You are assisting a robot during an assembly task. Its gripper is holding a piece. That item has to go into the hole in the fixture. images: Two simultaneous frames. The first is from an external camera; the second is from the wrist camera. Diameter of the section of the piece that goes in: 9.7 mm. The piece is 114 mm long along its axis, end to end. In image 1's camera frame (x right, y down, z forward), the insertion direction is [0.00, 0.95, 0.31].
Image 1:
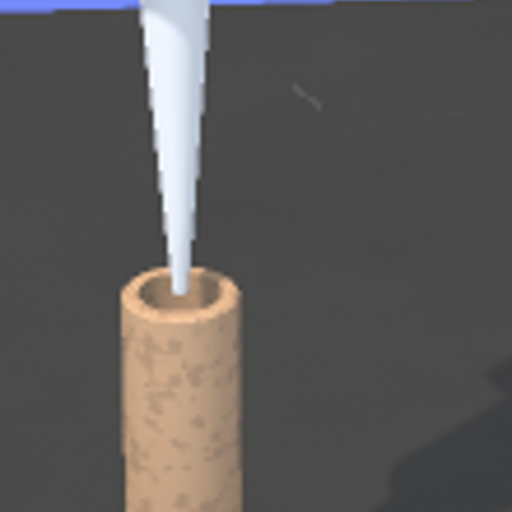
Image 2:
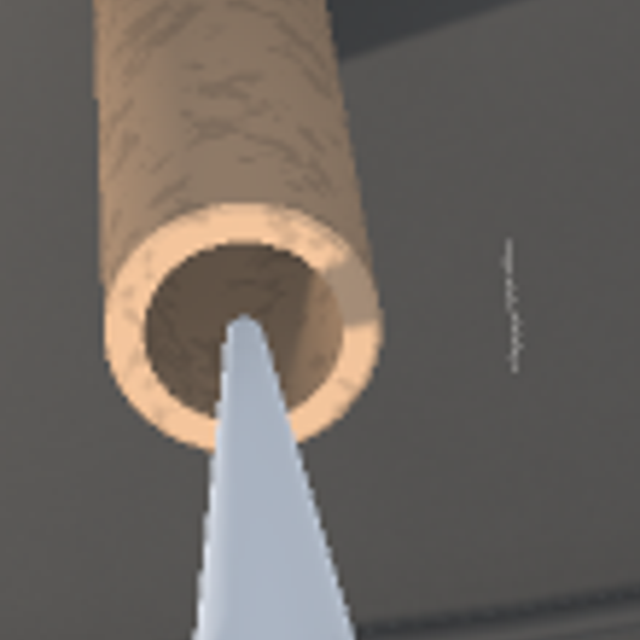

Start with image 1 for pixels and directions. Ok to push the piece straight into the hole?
Yes. It's lined up and straight, so guide it straight in.
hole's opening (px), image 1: [180, 292]
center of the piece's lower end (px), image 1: [180, 291]
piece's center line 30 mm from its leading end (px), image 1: [176, 75]
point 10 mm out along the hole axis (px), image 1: [179, 221]
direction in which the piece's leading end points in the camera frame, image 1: [0.01, 0.95, 0.31]
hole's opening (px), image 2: [243, 332]
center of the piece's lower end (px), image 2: [244, 333]
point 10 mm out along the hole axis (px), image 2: [252, 418]
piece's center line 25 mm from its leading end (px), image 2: [266, 564]
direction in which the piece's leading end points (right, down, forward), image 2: [0.03, -0.31, 0.95]
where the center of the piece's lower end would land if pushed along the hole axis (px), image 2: [244, 332]
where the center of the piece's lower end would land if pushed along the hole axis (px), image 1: [180, 292]
